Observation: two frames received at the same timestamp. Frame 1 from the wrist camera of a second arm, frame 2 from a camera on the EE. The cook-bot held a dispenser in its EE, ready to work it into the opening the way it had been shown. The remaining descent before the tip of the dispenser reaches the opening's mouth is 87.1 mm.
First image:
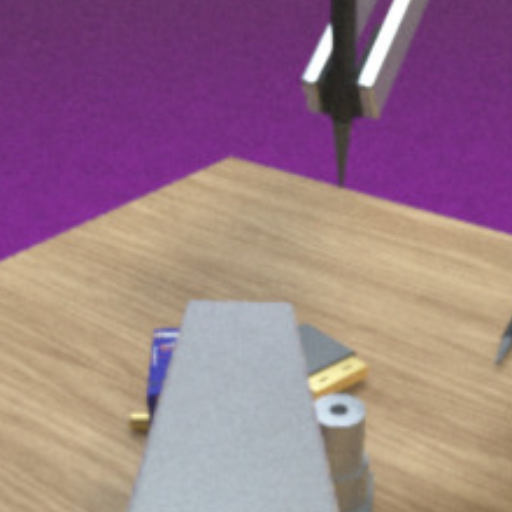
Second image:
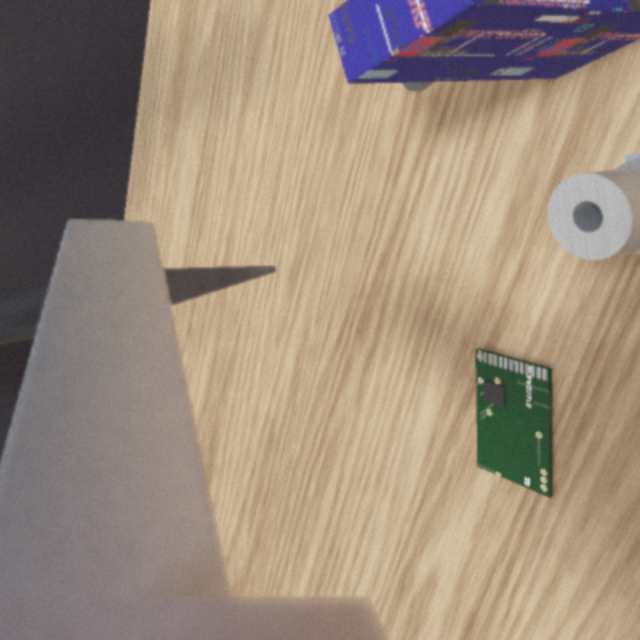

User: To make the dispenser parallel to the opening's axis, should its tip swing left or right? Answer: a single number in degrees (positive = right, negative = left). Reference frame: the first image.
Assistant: 0
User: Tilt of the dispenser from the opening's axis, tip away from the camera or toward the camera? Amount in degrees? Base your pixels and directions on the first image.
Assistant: 0°
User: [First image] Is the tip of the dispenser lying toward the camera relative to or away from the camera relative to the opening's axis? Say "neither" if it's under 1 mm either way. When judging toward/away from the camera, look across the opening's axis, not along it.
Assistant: neither
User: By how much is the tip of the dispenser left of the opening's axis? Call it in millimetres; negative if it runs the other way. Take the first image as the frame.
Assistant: 0.0
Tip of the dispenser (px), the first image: [341, 187]
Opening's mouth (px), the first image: [338, 409]
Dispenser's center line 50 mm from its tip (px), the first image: [343, 29]
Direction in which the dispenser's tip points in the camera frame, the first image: [0.00, 0.87, 0.49]
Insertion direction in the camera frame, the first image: [0.01, 0.87, 0.48]
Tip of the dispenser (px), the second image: [273, 268]
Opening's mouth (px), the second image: [587, 216]
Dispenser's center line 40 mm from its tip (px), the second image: [51, 306]
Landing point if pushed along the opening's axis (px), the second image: [587, 216]
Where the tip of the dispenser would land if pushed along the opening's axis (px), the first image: [338, 409]
